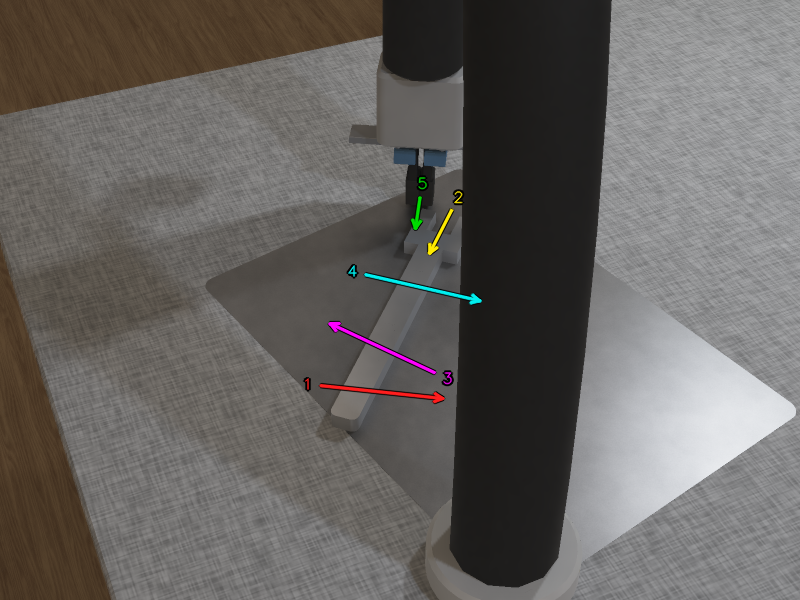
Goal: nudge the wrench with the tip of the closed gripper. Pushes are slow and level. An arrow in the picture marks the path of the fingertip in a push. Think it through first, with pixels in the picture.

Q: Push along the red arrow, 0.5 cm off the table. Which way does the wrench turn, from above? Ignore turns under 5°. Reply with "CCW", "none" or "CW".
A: Center of mass: (405, 302)
Path: (321, 385) to (442, 398)
Looking along the push, its line passes 9.1 cm right of the center of mass.
Pushing on the right turns it counterclockwise.
Answer: CCW
